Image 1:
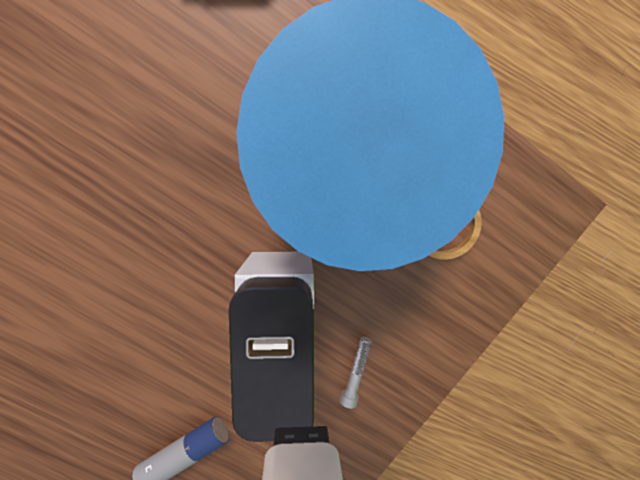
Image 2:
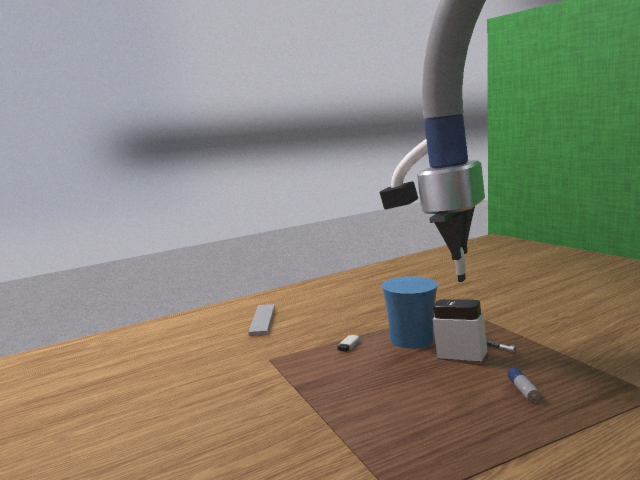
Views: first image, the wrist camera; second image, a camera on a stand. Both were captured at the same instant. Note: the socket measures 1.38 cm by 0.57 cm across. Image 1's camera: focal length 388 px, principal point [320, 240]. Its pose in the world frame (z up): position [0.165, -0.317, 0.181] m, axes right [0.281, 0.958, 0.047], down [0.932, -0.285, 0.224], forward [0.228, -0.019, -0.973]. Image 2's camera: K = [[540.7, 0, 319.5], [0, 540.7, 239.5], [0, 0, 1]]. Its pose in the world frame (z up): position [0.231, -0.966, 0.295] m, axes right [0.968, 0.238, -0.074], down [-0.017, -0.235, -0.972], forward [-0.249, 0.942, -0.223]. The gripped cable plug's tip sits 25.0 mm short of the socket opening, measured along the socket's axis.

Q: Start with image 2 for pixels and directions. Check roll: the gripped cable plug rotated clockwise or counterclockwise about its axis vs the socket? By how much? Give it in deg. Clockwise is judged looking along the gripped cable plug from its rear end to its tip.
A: 0 deg

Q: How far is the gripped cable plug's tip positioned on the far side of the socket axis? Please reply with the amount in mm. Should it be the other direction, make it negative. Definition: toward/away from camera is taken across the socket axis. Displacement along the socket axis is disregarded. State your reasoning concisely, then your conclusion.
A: Image 2: tip at [462, 280], socket at [450, 303]
Image 1: tip at [301, 436], socket at [270, 347]
Let g be the gap along the axis, d the offset away from image 2's camera, and s the offset to the right in image 2
s ≈ 15.8 mm
In image 2 it looks 25.2 mm out along the axis: 0.95 g + 0.31 d = 25.2
In image 1 it looks 12.2 mm across the axis (right is positive): 0.86 d + 0.5 s = 12.2
Solving: g = 24.9 mm, d = 5.0 mm
Answer: 5.0

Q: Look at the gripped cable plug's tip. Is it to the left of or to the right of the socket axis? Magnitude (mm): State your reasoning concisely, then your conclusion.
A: Tip at [462, 280], socket at [450, 303]
Gap along the axis ≈ 25.0 mm
Pushed straight in, it lands at [464, 300]
Its miss has a component of 13.8 px right
Scale that way ≈ 0.87 px/mm
Offset = 13.8 / 0.87 = 15.9 mm
Answer: 15.9 mm right
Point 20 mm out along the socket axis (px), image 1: [264, 378]
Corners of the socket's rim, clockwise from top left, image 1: [247, 339], [291, 338], [292, 356], [248, 356]
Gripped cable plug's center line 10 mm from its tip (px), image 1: [302, 463]
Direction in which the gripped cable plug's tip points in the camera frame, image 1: [-0.06, -0.12, 0.99]
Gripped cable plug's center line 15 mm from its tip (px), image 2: [460, 268]
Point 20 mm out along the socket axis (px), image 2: [448, 286]
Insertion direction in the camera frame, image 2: [0.15, 0.97, 0.17]
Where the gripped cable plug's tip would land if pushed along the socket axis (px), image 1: [301, 387]
